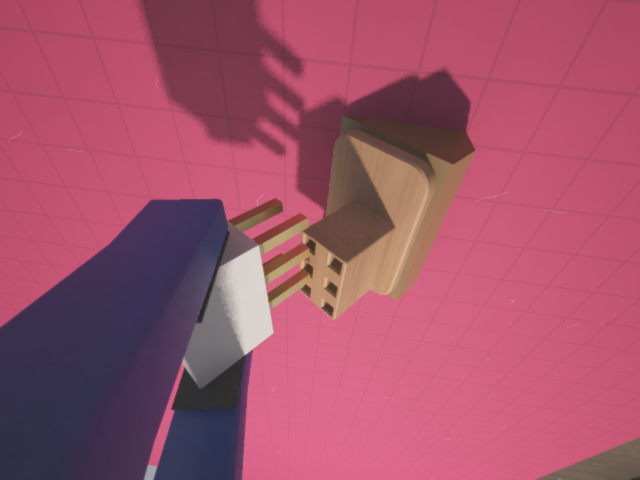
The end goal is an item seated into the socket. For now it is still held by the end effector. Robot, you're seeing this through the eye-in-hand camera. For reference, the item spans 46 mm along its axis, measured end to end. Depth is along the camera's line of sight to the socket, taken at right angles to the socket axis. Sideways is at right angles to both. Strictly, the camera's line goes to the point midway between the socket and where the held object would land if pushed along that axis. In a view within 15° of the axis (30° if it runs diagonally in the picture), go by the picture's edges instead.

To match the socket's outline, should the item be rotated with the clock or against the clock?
with
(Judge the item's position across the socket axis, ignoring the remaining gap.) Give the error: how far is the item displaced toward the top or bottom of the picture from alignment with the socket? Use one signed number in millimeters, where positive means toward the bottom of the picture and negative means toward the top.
-15.4 mm
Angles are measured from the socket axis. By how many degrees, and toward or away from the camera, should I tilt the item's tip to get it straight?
2 degrees, away from the camera.
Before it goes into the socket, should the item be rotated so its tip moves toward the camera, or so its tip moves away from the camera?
It should be rotated so its tip moves away from the camera.
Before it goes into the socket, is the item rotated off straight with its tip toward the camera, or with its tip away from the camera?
It's rotated with its tip toward the camera.
